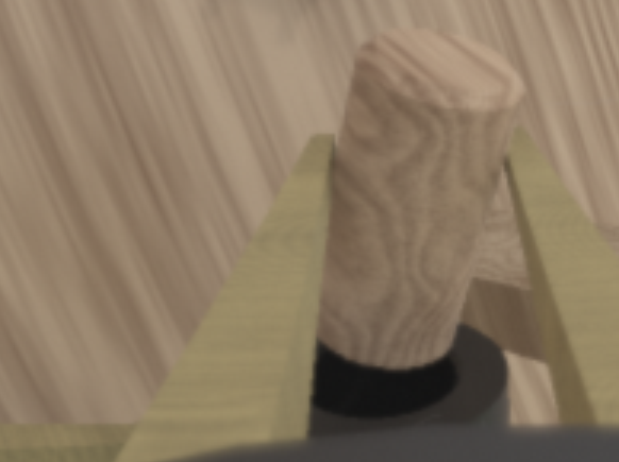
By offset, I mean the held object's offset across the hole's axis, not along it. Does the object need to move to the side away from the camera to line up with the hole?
No
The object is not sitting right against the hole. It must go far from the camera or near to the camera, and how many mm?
Near to the camera, by 5.4 mm.
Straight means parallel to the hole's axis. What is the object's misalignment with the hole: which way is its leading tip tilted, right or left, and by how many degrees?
Left, 14 degrees
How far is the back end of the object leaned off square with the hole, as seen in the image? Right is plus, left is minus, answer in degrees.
14°
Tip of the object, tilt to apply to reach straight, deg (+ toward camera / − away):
9°
